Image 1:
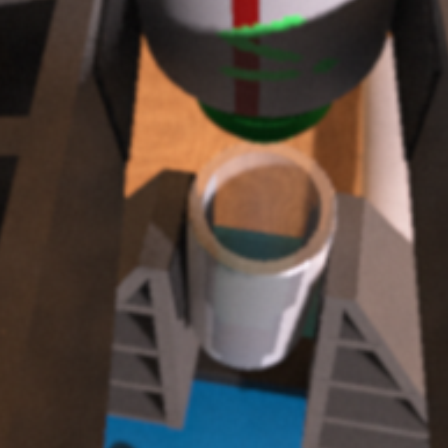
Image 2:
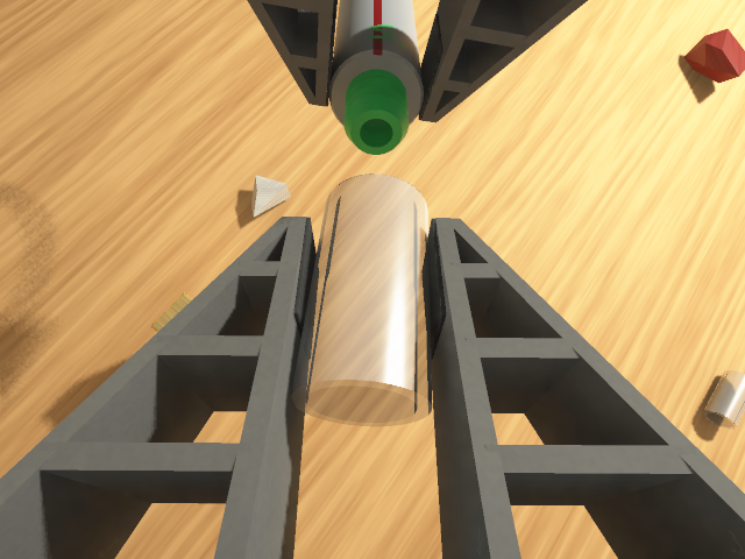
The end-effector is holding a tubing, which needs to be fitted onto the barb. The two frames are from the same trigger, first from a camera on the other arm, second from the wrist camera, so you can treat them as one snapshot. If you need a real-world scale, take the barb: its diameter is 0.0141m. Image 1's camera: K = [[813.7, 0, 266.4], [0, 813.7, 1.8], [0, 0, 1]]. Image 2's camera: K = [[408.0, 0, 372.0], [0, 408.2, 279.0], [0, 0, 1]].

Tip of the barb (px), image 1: (264, 96)
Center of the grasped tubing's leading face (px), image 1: (262, 204)
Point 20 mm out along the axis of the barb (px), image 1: (263, 191)
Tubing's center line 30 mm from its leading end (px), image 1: (249, 294)
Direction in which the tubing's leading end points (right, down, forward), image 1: [0.07, -0.64, -0.76]
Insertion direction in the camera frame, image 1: [0.01, -0.65, -0.76]
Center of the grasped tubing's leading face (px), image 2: (376, 212)
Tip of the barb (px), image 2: (376, 133)
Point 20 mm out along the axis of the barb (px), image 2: (376, 200)
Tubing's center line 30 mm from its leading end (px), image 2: (363, 371)
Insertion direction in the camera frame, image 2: [0.00, -0.82, 0.58]
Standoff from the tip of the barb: 23 mm
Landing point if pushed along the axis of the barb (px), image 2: (376, 133)
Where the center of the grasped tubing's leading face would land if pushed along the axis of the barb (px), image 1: (264, 96)
